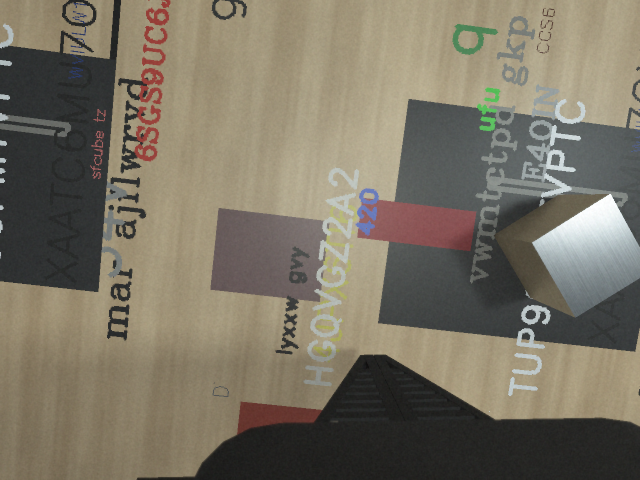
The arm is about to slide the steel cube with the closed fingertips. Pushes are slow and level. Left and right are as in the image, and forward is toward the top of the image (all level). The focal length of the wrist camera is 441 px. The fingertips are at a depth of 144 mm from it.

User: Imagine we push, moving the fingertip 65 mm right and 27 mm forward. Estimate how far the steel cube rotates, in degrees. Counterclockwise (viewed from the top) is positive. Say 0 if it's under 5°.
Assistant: 49

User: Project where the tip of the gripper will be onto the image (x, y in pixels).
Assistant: (574, 279)
